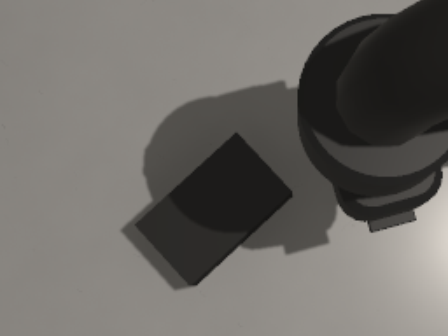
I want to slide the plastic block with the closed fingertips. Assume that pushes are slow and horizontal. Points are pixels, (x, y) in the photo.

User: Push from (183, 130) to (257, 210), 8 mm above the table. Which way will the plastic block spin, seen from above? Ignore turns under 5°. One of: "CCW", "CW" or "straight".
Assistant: CW
